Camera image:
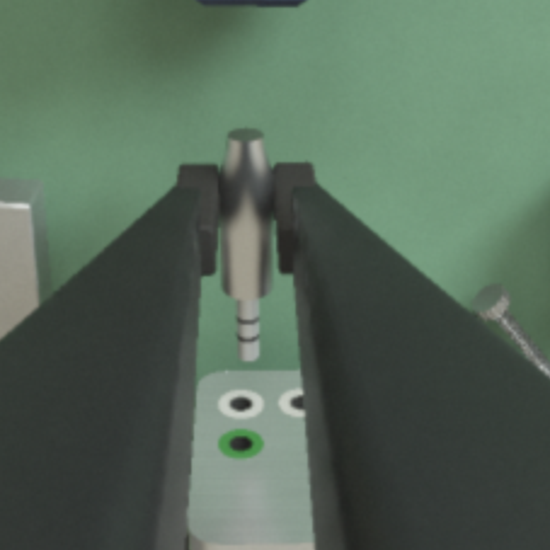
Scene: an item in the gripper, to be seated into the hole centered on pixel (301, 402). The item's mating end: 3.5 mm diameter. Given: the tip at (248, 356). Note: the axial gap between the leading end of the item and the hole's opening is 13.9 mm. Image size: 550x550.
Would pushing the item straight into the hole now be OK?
No. Move the item 8.9 mm to the right and 4.6 mm away from the viewer. Then guide it straight in.
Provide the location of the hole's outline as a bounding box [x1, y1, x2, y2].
[289, 395, 313, 410]
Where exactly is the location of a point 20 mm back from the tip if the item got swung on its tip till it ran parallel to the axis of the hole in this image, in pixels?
(247, 252)
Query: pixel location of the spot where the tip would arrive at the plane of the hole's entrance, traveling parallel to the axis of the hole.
(248, 419)
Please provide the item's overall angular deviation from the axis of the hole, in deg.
0.0
